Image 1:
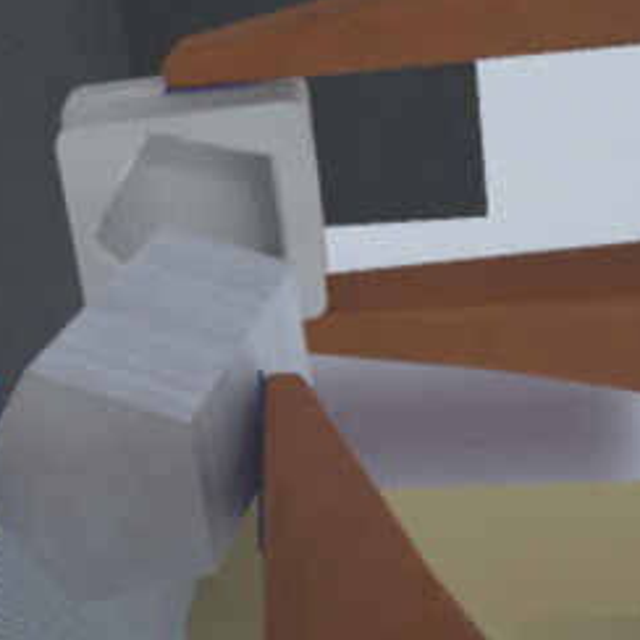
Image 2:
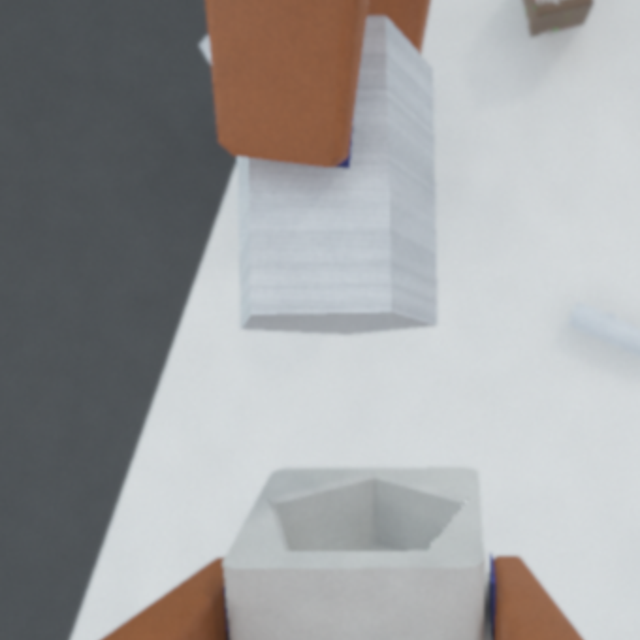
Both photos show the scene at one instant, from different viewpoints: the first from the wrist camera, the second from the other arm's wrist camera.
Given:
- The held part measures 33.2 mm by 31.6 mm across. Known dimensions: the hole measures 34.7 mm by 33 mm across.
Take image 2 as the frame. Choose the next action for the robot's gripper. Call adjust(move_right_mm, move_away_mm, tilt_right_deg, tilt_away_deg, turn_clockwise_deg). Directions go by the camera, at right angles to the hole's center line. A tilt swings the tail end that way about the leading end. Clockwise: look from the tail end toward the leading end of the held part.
adjust(3.8, 3.1, -1, -19, 0)
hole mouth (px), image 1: (194, 226)
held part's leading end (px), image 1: (213, 325)
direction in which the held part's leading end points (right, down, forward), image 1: [0.26, -0.33, 0.91]
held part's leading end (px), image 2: (334, 324)
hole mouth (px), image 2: (365, 511)
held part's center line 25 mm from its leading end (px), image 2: (332, 170)
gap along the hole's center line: 34.6 mm
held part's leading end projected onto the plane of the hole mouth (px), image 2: (343, 519)
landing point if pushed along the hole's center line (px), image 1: (217, 241)
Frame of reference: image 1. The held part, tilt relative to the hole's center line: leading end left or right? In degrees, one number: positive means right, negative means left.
18
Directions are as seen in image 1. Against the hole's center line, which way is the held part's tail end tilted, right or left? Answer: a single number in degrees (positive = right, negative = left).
-18
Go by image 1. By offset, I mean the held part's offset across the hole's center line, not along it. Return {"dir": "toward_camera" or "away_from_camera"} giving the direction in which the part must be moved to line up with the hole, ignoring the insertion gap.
{"dir": "toward_camera"}
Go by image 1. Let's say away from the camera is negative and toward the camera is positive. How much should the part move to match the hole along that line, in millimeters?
+2.6 mm
